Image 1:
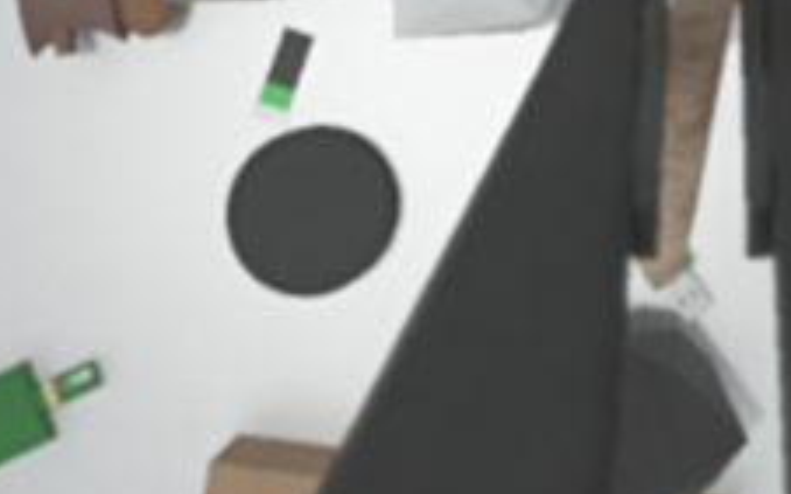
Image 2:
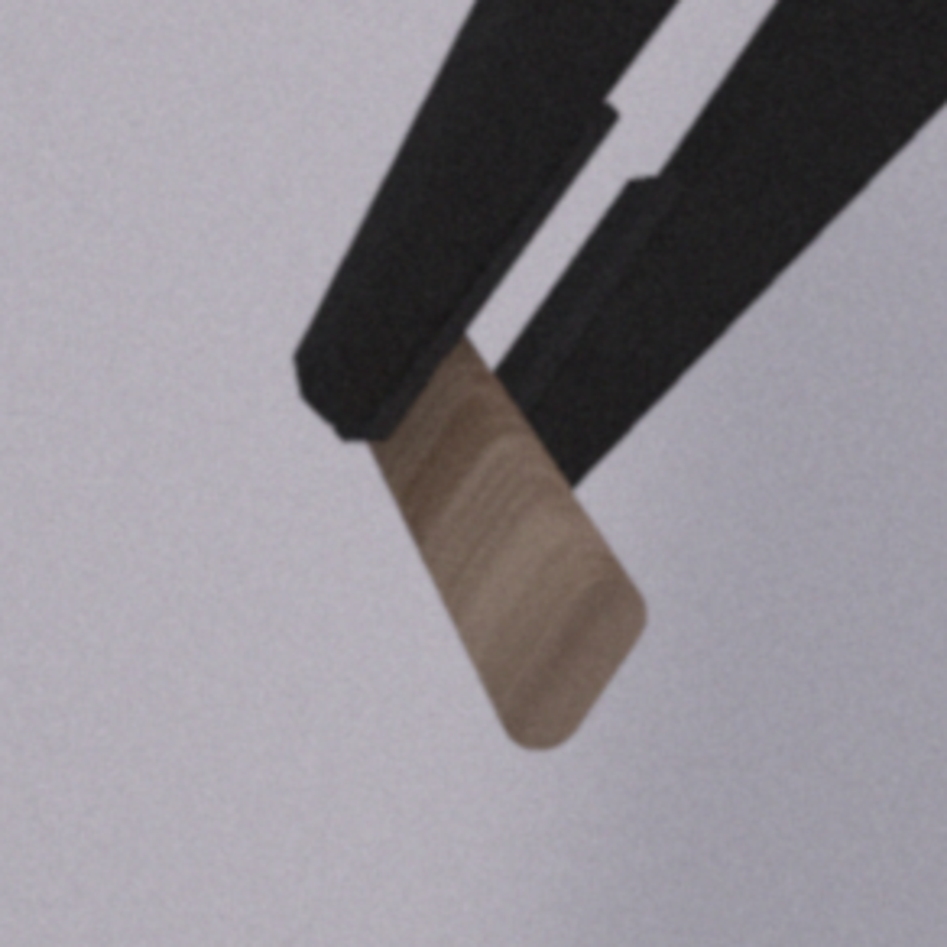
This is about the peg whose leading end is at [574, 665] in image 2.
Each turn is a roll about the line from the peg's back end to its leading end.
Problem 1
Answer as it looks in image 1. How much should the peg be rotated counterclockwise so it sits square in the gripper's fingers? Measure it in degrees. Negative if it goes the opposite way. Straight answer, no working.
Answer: 14
